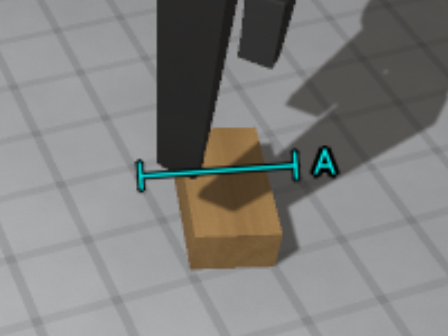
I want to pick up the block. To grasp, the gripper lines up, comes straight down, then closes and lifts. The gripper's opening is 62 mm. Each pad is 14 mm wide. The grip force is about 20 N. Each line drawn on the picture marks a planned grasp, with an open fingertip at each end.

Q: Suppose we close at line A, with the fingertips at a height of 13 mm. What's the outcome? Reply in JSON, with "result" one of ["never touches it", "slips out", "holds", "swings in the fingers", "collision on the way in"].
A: {"result": "holds"}
